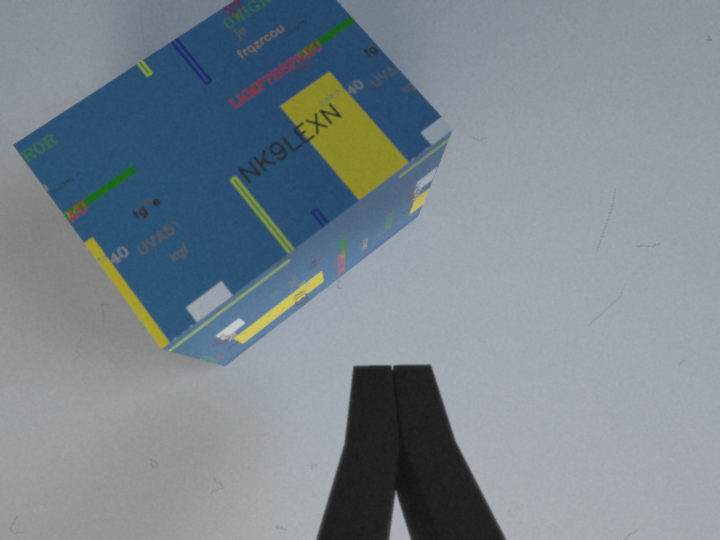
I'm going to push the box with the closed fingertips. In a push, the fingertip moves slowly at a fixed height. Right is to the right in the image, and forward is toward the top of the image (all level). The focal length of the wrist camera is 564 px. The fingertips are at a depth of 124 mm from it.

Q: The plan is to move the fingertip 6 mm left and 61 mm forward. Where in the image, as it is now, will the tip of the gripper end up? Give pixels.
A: [363, 138]

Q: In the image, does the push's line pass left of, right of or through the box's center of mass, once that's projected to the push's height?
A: Right of it

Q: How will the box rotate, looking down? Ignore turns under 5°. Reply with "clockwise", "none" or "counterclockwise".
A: counterclockwise
